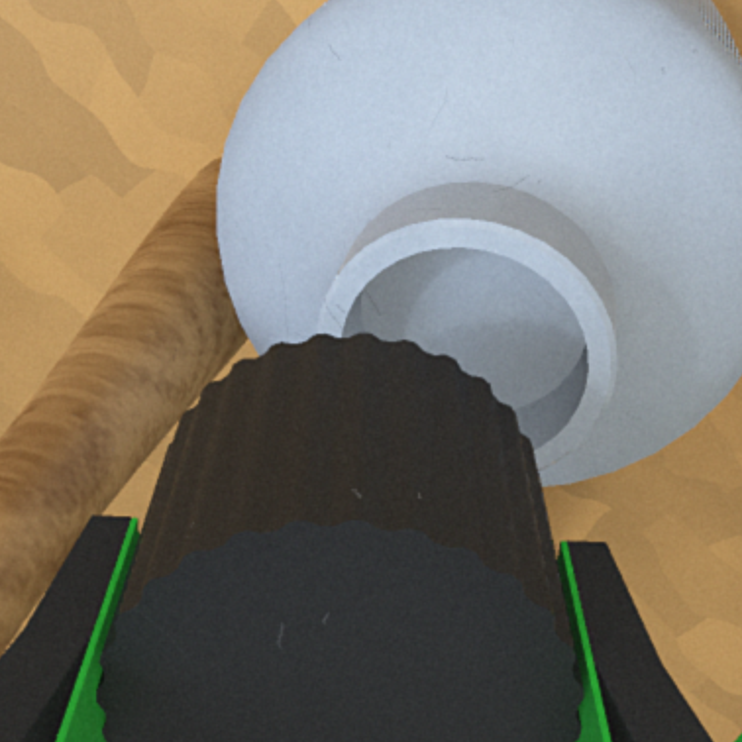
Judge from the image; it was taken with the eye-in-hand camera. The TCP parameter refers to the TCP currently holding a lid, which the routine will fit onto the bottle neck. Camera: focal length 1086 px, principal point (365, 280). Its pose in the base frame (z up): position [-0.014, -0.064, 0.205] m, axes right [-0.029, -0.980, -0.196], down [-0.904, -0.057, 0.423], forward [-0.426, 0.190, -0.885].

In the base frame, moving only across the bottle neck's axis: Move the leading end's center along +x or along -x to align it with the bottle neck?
+x

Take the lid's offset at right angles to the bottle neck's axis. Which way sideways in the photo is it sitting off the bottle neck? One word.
left

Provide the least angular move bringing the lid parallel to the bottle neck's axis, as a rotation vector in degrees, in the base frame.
[-10, 1, 0]

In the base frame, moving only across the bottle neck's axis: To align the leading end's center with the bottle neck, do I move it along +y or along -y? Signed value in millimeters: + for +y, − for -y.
-10.2

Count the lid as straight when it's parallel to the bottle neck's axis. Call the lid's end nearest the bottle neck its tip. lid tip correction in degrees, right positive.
10

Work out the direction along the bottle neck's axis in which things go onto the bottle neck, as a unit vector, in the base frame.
[0.00, 0.00, -1.00]

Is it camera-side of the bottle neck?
No.

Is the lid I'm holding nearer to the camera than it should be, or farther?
It's farther than it should be.
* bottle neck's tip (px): (462, 361)
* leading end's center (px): (350, 497)
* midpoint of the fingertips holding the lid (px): (346, 579)
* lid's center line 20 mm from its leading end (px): (343, 629)
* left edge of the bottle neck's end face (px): (323, 319)
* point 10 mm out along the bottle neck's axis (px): (451, 405)
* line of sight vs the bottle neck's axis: 30°
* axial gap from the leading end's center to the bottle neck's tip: 17.0 mm
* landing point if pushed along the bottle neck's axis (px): (379, 415)
